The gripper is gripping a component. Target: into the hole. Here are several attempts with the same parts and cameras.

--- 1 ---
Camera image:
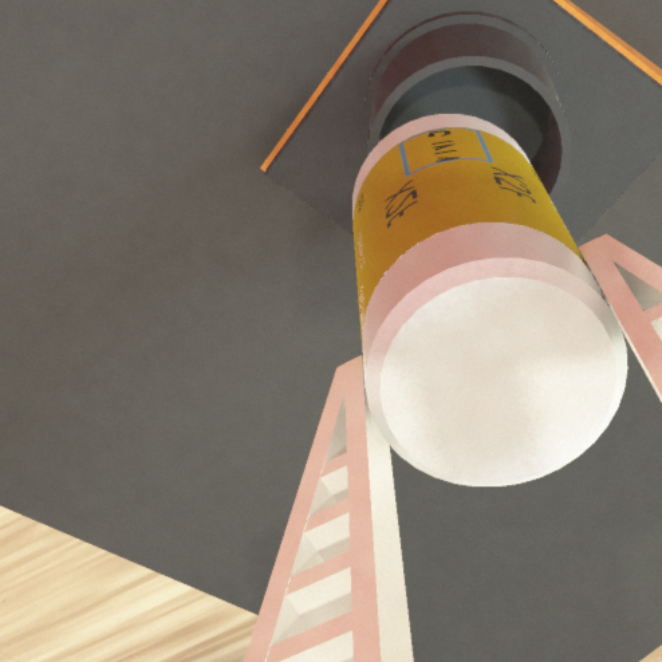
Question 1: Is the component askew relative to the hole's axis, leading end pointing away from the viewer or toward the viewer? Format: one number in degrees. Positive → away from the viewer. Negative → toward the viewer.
1

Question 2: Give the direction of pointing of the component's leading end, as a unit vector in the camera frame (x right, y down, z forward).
[0.00, -0.46, 0.89]

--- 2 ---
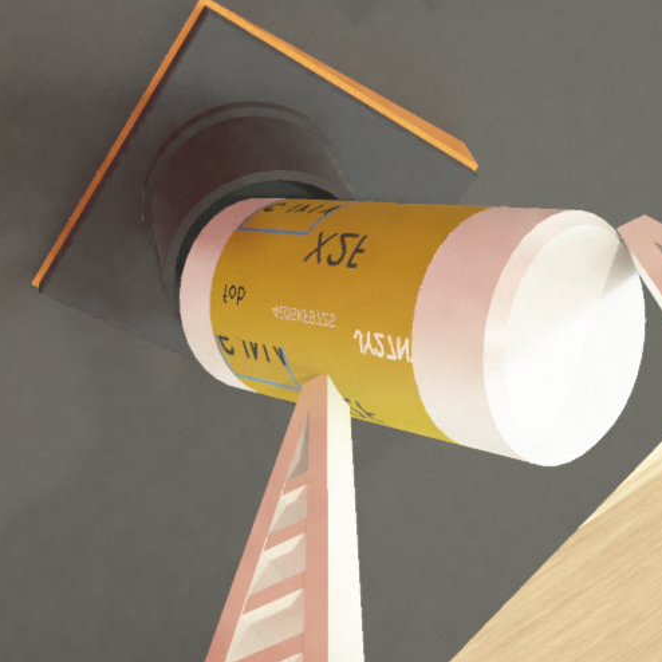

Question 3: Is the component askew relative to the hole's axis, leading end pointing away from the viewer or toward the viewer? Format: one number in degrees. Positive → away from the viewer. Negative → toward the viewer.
10

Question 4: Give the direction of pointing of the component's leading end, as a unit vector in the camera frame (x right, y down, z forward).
[-0.65, -0.13, 0.75]

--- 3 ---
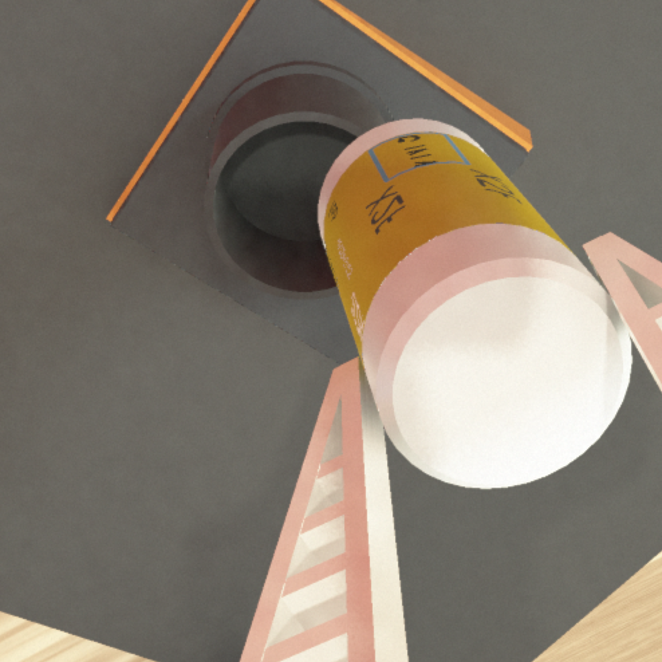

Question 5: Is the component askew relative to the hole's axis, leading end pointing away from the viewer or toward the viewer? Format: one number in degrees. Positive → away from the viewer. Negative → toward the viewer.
2

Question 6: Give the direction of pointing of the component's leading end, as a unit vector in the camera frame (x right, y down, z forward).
[-0.11, -0.45, 0.89]

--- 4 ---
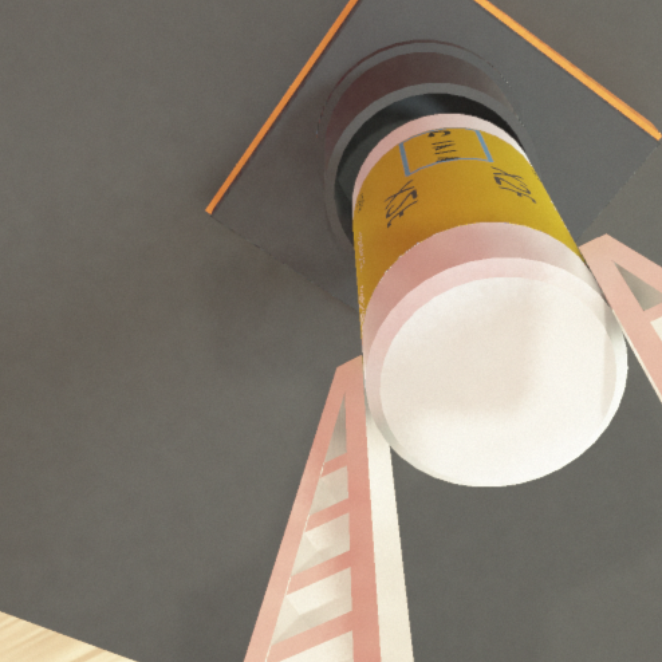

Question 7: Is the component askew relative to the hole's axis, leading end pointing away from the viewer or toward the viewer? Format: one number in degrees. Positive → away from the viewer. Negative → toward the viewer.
-1

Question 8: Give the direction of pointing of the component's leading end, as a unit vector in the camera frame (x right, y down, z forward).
[0.00, -0.46, 0.89]

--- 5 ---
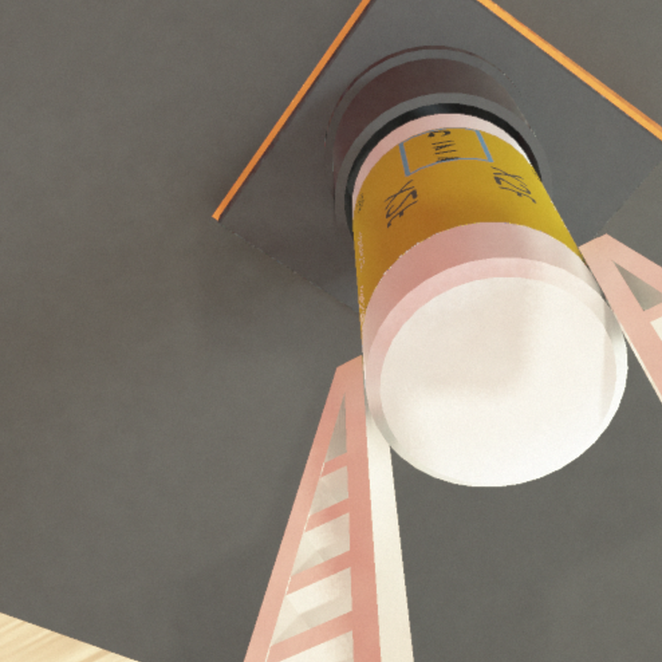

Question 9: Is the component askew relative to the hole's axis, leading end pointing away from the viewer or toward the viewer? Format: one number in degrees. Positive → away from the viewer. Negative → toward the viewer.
0

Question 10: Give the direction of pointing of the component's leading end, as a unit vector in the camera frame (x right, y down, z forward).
[0.00, -0.46, 0.89]

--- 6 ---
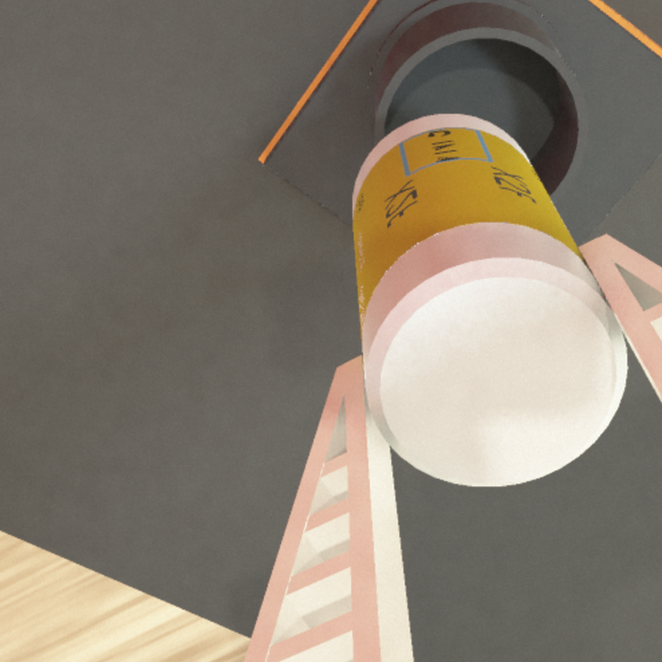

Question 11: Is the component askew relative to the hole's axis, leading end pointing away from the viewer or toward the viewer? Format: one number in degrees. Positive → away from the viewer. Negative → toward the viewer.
-1

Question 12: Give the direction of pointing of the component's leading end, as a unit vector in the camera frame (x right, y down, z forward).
[0.00, -0.46, 0.89]
